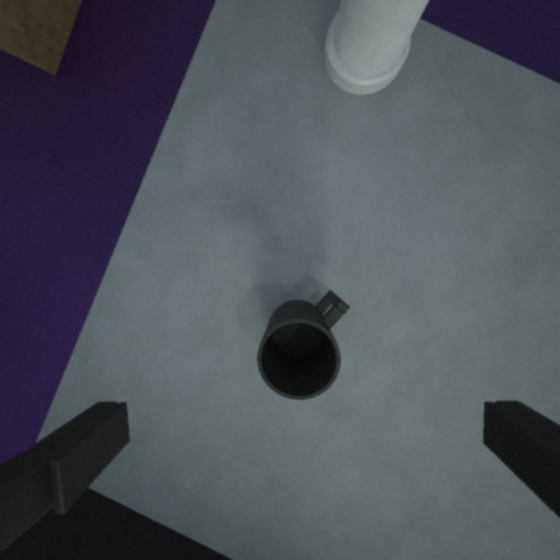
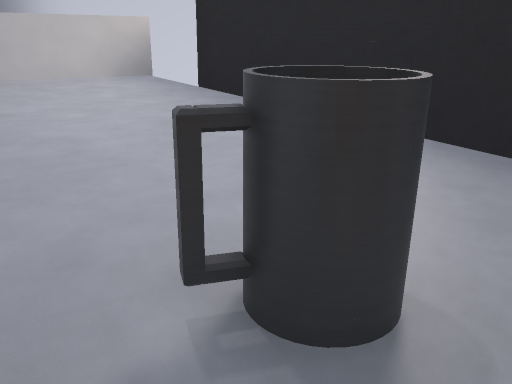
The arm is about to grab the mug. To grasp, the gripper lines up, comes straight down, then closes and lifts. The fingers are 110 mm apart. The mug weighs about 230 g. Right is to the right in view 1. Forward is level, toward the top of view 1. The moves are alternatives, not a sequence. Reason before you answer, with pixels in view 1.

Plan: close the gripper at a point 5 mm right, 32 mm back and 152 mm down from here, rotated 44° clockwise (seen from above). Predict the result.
Open fingertips: (256, 309) and (347, 391)
Their height above the table: 96 mm
Way in: clear.
The fingers overlap it by 7 mm from their tips.
Width at the pads: 71 mm
Once gripped, the pads press on it head-on.
Weight: about 230 g
Center of mass: (301, 335), 1 mm horizontally from the middle of where it's gripped
The pads can hold that.
Answer: It's held firmly, and lifts cleanly.

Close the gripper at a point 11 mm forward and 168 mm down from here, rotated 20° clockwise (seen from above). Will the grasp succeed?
Open fingertips: (240, 282) and (351, 319)
Their height above the table: 80 mm
Way in: clear.
The fingers overlap it by 11 mm from their tips.
Width at the pads: 13 mm
Once gripped, the pads press on it head-on.
Weight: about 230 g
Center of mass: (301, 335), 44 mm horizontally from the middle of where it's gripped
The pads can hold that.
Answer: Yes.
